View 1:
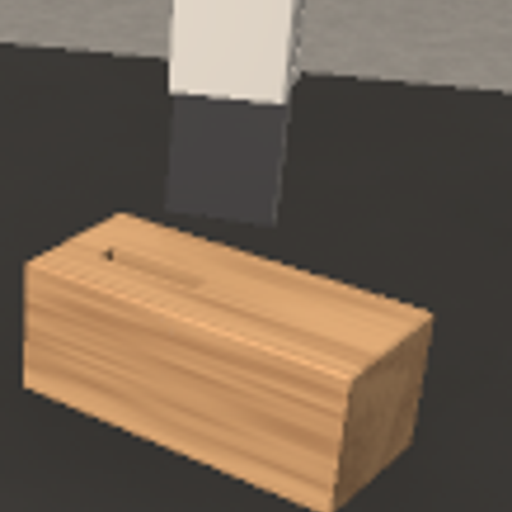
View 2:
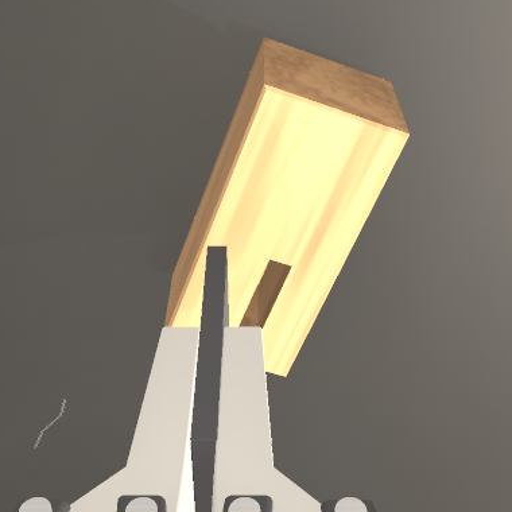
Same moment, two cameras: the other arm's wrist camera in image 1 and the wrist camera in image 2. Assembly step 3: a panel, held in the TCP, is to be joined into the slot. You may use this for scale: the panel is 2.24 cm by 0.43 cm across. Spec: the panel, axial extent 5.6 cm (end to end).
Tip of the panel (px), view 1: [220, 215]
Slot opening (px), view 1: [152, 267]
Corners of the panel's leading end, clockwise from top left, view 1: [169, 203], [276, 219], [272, 227], [165, 211]
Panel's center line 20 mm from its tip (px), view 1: [229, 123]
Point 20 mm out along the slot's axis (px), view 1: [158, 177]
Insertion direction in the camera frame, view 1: [0.01, 0.86, 0.51]
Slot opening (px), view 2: [263, 300]
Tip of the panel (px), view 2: [218, 286]
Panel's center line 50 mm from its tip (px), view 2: [208, 457]
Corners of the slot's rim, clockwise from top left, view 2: [269, 259], [292, 266], [257, 339], [235, 332]
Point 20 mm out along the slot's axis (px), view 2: [263, 355]
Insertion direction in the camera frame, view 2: [0.00, -0.51, 0.86]
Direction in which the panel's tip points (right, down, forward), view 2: [-0.01, -0.50, 0.87]
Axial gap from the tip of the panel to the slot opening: 9.2 mm
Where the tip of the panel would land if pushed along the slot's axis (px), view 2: [220, 262]
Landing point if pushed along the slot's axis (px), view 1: [216, 255]
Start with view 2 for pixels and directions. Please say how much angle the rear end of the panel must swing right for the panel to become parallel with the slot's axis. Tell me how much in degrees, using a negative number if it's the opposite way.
-0.5
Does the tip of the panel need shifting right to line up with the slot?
Yes
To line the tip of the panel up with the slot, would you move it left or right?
Right
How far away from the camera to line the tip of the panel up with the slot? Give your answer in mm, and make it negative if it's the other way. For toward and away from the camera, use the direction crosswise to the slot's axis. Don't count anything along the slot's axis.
10.8
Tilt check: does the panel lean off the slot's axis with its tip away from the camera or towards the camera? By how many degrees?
Away, 0.4°
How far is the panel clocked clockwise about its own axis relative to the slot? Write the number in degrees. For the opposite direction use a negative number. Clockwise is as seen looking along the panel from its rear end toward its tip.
-20.4
